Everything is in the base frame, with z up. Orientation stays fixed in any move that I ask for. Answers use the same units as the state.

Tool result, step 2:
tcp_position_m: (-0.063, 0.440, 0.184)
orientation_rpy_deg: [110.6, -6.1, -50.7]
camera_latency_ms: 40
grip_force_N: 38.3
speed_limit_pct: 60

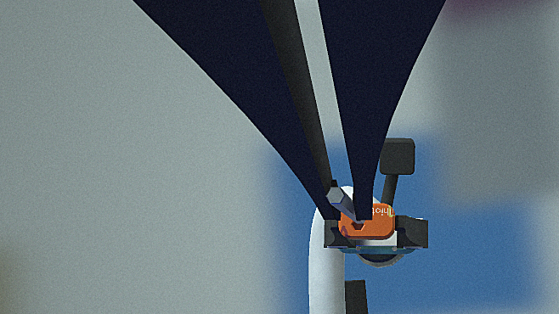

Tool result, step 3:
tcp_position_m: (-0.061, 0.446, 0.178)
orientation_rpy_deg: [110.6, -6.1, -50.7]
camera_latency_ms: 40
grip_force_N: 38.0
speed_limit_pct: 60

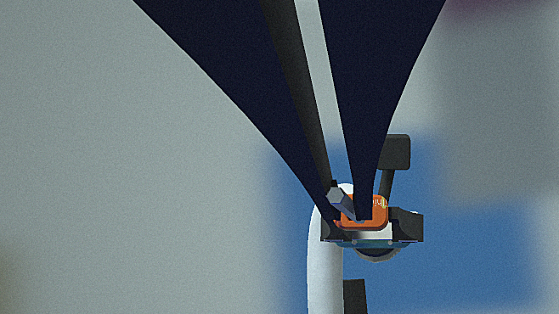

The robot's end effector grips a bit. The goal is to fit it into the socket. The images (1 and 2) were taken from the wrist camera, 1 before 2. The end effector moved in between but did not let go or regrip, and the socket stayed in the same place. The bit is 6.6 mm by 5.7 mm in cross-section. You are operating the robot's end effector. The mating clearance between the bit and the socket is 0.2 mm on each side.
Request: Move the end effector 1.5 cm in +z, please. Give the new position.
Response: (-0.061, 0.446, 0.193)
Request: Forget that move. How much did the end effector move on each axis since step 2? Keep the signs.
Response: (0.002, 0.006, -0.006)
